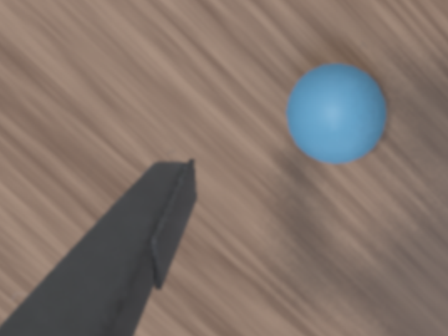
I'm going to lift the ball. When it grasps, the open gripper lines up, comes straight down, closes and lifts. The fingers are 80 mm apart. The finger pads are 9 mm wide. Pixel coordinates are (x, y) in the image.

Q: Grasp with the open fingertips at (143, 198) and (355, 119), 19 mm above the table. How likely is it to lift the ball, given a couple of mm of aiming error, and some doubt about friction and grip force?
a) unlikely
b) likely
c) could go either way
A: a
